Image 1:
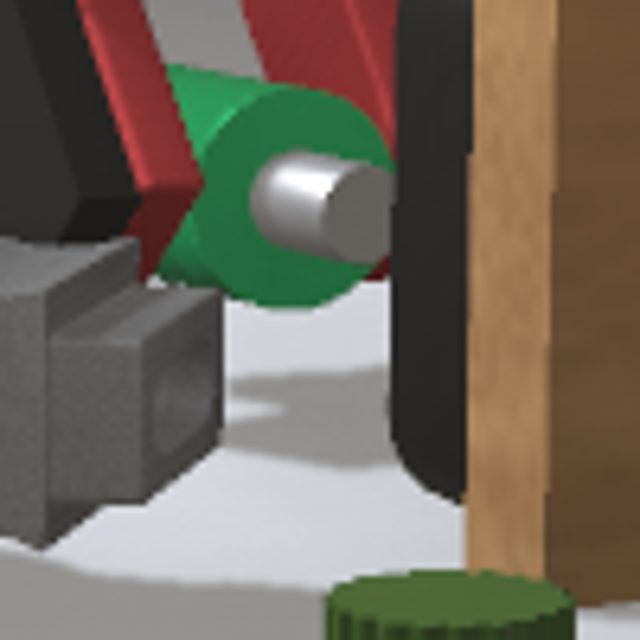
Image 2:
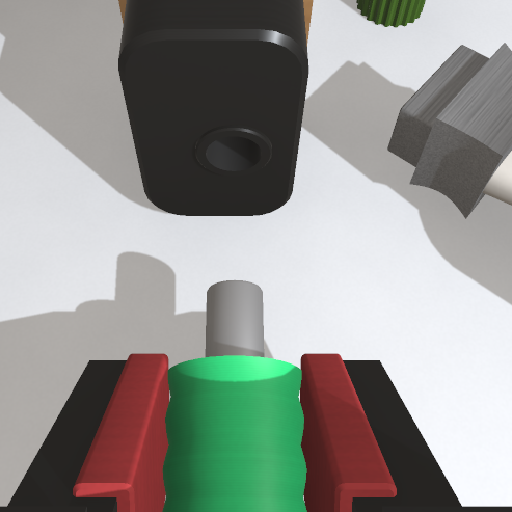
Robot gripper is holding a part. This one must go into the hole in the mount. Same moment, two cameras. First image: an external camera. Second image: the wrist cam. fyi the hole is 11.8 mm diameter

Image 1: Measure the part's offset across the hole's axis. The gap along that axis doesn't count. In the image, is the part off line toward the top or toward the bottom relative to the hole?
Toward the bottom
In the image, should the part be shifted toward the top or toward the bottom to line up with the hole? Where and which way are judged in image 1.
Toward the top
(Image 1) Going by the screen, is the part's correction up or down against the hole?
The correction is up on the screen.
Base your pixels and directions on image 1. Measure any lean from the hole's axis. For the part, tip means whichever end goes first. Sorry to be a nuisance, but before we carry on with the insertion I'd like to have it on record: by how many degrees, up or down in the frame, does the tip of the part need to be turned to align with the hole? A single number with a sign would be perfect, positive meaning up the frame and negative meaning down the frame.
-3°
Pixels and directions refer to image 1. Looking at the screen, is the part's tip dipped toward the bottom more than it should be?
No
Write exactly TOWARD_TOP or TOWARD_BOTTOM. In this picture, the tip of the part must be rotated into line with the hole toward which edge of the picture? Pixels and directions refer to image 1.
TOWARD_BOTTOM
